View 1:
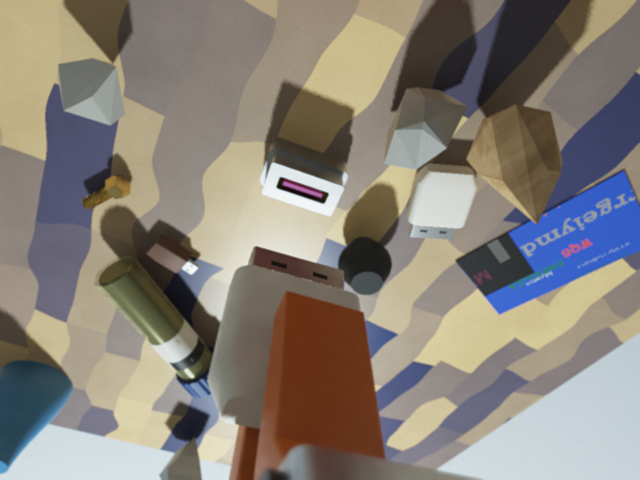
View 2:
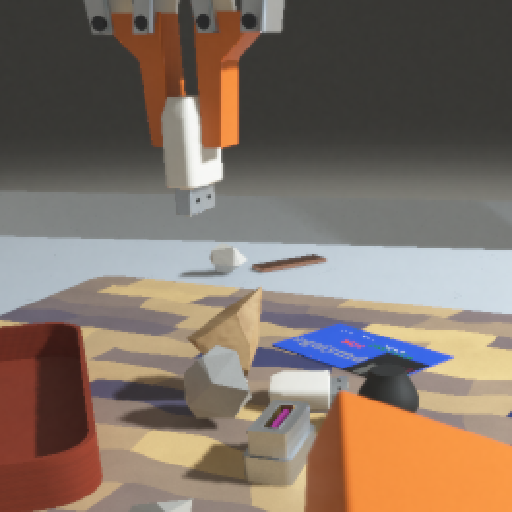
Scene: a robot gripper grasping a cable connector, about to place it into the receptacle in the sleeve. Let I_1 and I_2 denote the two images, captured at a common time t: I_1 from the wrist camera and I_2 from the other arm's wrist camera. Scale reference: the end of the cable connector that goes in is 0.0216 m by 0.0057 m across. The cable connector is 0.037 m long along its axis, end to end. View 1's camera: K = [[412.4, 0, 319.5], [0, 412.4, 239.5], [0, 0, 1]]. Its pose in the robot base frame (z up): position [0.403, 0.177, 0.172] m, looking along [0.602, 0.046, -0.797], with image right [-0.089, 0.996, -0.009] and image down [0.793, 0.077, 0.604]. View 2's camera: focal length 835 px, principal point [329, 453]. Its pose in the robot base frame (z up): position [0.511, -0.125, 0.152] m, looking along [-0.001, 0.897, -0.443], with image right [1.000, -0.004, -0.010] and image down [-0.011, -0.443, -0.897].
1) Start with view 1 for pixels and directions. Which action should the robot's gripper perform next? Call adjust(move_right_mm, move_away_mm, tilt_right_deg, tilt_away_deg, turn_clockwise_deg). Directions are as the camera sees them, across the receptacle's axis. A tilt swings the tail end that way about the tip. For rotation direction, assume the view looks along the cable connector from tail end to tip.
adjust(0.0, 26.2, -1, -1, 0)
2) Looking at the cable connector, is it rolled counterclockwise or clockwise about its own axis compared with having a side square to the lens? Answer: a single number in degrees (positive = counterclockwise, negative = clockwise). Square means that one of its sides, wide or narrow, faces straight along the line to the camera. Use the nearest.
-17
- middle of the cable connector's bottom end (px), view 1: [296, 266]
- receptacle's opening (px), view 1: [302, 190]
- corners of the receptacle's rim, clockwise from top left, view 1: [279, 175], [330, 192], [324, 204], [275, 188]
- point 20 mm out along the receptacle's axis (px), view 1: [300, 217]
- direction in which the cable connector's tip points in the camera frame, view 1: [-0.01, -0.62, 0.78]
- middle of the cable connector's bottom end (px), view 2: [196, 210]
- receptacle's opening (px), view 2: [279, 416]
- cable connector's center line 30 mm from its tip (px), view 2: [191, 118]
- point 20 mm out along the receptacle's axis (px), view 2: [277, 368]
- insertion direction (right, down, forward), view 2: [0.01, 0.90, 0.44]
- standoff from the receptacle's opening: 78.7 mm
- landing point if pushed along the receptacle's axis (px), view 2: [212, 416]
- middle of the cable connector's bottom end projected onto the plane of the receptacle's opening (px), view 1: [307, 131]
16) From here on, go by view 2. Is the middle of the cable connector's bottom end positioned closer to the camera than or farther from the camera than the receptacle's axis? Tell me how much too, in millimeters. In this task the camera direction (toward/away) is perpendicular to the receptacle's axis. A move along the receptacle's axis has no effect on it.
farther, 3.1 mm
